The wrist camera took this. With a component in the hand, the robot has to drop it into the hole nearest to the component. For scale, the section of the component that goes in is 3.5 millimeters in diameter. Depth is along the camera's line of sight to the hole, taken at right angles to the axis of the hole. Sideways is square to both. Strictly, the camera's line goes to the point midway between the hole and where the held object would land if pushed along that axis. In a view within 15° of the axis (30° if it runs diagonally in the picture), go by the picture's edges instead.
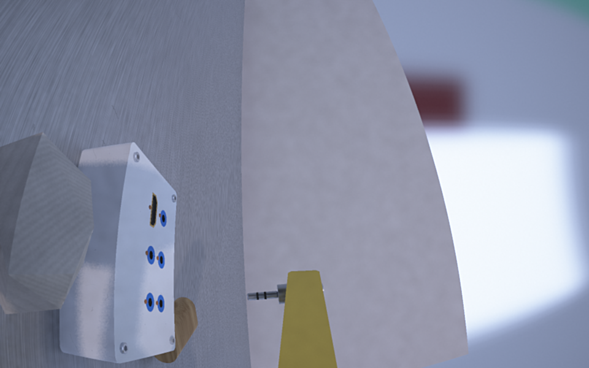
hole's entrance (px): [160, 303]
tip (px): [247, 296]
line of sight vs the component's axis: 86°
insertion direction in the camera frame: [-1.00, 0.07, -0.03]
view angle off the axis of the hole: 66°
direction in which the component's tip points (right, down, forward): [-0.99, 0.07, -0.11]
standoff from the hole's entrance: 41.6 mm
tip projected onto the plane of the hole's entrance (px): [162, 297]
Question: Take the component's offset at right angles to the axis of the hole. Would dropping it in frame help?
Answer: Yes
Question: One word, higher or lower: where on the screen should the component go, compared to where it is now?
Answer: lower
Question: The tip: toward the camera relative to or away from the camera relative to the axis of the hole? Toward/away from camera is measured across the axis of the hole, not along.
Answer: away
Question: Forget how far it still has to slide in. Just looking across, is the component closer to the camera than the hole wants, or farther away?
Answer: farther away
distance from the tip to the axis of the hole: 3.7 mm
